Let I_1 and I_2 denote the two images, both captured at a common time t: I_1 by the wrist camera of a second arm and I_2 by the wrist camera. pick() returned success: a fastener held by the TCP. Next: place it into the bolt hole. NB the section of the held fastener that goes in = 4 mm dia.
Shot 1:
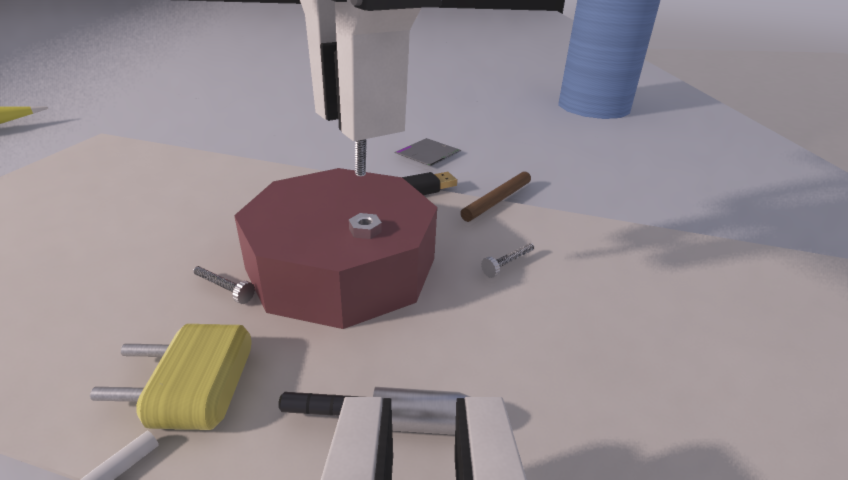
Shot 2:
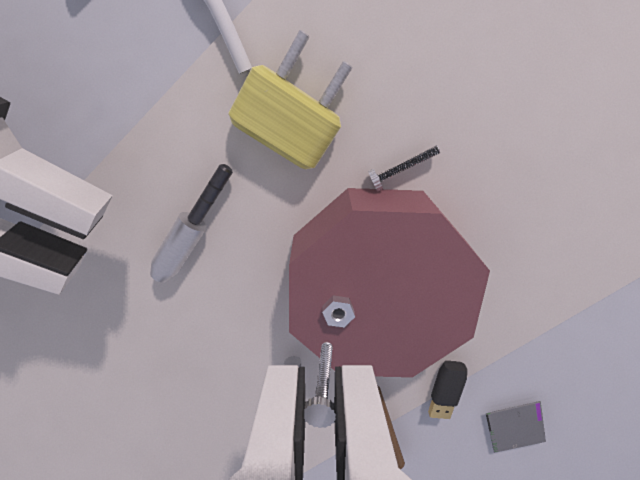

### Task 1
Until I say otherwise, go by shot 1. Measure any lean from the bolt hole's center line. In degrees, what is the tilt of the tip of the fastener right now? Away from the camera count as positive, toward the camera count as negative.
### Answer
+4°
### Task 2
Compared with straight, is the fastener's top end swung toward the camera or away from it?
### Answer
The top end is swung toward the camera.
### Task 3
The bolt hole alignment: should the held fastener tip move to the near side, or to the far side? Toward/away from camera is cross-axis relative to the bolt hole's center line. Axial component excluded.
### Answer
far side
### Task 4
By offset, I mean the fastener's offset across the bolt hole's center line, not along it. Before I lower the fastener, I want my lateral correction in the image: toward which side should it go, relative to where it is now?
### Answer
The right.
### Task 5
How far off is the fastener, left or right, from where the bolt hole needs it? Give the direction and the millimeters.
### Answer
1.1 mm left
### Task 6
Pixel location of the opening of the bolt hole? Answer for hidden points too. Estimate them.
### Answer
(365, 221)
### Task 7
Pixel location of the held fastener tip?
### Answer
(360, 173)
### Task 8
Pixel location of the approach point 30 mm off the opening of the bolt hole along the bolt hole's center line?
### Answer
(362, 152)
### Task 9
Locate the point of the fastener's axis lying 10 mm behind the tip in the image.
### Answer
(360, 149)
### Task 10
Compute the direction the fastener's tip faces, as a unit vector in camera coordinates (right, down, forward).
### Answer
[-0.09, 0.79, 0.61]
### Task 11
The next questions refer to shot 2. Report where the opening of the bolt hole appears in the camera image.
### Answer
(338, 314)
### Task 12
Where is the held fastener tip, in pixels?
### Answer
(327, 346)
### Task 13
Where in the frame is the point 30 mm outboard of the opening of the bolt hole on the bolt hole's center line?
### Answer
(342, 366)
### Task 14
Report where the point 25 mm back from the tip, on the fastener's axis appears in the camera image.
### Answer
(320, 402)
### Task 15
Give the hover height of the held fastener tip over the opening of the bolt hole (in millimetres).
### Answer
24.4 mm
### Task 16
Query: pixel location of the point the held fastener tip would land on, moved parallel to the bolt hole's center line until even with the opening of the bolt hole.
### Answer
(326, 307)
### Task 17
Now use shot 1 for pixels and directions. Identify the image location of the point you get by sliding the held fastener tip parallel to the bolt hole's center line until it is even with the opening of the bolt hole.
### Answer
(362, 229)
